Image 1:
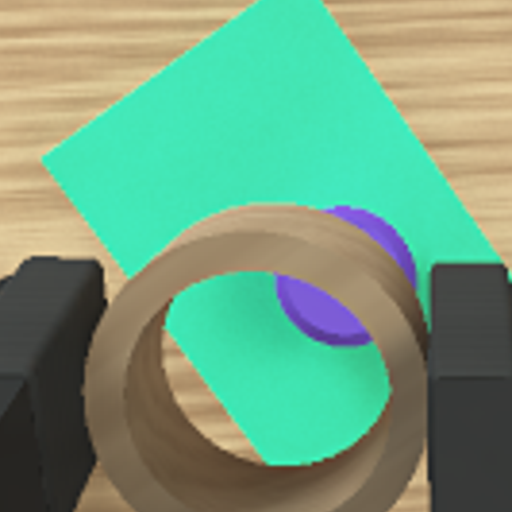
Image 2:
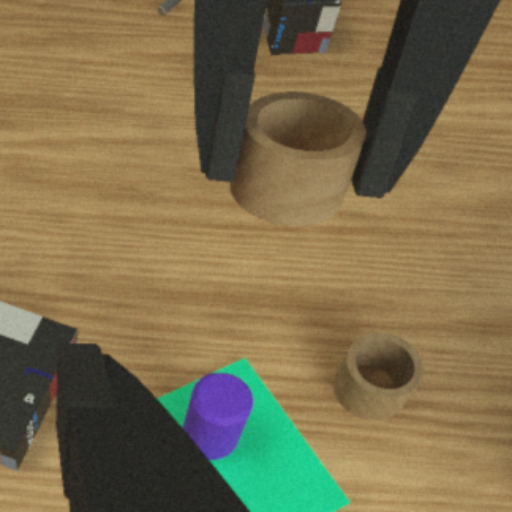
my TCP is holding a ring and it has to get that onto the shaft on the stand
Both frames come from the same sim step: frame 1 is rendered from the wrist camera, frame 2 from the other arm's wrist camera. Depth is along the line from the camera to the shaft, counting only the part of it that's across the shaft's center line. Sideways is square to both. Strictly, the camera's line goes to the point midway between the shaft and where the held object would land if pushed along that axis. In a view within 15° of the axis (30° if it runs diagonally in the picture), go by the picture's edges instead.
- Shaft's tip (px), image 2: (223, 395)
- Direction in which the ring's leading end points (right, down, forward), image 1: [-0.08, -0.31, 0.95]
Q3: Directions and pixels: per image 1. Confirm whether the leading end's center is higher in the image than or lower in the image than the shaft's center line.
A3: Lower
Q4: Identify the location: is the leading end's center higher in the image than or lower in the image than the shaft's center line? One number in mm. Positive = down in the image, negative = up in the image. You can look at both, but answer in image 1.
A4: +8.5
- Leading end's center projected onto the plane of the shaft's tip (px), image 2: (225, 374)
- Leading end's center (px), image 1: (280, 354)
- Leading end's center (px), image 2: (285, 191)
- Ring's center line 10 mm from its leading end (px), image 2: (295, 155)
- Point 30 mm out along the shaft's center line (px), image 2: (240, 347)
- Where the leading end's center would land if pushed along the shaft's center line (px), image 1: (343, 333)
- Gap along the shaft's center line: 87.6 mm
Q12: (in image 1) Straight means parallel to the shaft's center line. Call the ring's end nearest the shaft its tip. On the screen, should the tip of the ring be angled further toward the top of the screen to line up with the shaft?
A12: No
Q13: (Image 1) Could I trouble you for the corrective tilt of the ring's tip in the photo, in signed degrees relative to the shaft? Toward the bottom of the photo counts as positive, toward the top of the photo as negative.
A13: +11°
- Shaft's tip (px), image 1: (343, 277)
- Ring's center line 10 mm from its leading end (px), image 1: (269, 380)
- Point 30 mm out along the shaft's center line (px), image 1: (328, 273)
